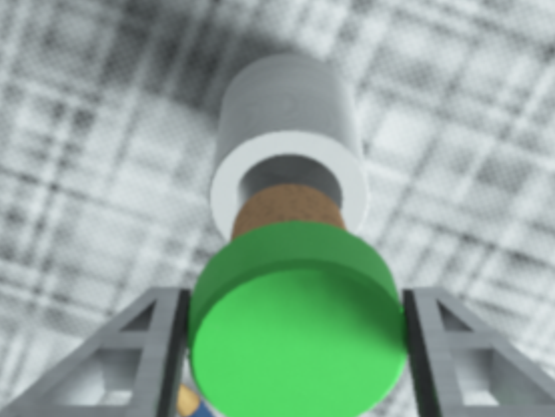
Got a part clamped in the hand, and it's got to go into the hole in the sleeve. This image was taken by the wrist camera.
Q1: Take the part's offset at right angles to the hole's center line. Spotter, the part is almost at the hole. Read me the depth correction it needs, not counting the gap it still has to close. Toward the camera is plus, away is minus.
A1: -13 mm

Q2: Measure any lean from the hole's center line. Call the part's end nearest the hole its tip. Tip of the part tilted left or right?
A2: Left
